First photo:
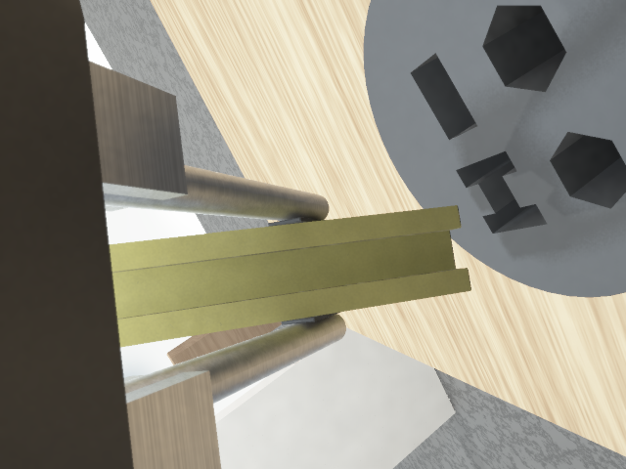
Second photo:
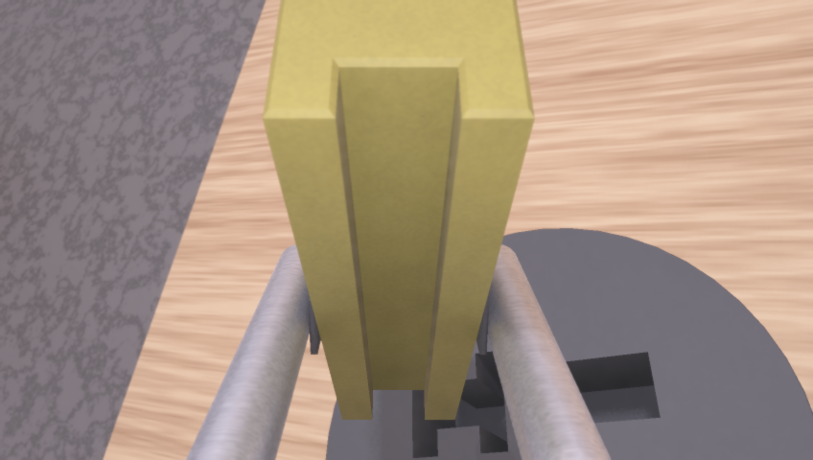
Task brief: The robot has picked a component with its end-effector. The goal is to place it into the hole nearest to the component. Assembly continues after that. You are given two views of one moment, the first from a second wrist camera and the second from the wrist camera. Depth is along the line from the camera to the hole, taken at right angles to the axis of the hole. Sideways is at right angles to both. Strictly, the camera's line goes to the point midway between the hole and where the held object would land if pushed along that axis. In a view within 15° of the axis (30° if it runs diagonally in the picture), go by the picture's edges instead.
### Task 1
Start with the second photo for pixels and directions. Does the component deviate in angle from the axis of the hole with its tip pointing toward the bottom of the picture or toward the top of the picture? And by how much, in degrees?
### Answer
Down, 17°

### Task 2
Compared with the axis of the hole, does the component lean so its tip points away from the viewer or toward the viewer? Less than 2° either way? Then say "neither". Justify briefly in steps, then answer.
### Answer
Tip at (398, 366)
50 mm back along its center line: (398, 284)
If it were straight, that would be at (302, 308)
The difference has a component of 56.7 px toward the viewer
At about 3.72 px/mm, that's 56.7 / 3.72 = 15.2 mm
Its tail end leans asin(15.2 / 50) = 18° that way, so its tip points away from the viewer
So: Away

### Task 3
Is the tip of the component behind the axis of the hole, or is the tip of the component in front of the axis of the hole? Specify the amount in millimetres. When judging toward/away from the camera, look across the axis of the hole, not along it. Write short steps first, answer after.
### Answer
The second photo: tip at (398, 366), hole at (456, 403)
The first photo: tip at (444, 250), hole at (498, 195)
Let g be the gap along the axis, d the offset away from the second photo's camera, and s the offset downward in the second photo
s ≈ -0.4 mm
In the second photo it looks 19.1 mm out along the axis: 0.4 g + 0.92 d = 19.1
In the first photo it looks 27.5 mm out along the axis: 0.79 g + 0.45 d - 0.41 s = 27.5
Solving: g = 30.3 mm, d = 7.6 mm
So: Behind, 7.6 mm

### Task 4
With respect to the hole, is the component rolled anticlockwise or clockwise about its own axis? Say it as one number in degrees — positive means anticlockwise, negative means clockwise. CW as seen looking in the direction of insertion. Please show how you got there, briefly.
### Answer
Across its tip, its midline runs from (347, 366) to (449, 366)
Matched to the hole, that would run from (347, 365) to (449, 367)
So it's rolled about 1° anticlockwise
So: 1
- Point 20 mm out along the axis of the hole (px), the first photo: (462, 221)
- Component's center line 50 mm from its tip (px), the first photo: (317, 268)
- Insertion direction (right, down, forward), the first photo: [0.79, -0.51, 0.33]
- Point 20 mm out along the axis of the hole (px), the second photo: (432, 389)
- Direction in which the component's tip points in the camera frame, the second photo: [0.00, 0.54, 0.84]
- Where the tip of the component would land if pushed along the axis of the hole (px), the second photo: (438, 390)
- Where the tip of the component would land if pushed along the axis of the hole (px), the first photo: (498, 210)

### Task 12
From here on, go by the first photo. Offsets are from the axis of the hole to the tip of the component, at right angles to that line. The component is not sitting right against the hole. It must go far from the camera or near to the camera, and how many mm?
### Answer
Near to the camera, by 6.1 mm.

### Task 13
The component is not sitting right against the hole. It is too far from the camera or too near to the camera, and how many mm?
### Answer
Too far from the camera, by 6.1 mm.
